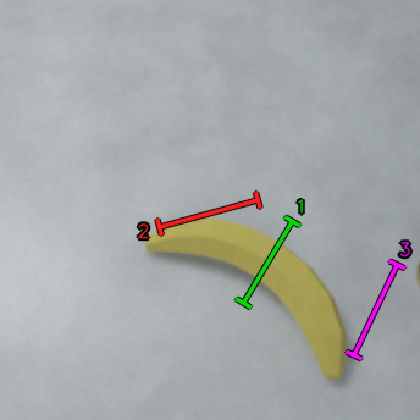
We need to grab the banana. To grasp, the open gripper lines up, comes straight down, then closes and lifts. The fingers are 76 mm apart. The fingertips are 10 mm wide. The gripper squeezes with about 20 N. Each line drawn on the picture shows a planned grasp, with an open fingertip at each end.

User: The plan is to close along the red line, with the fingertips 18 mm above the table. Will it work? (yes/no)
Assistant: no
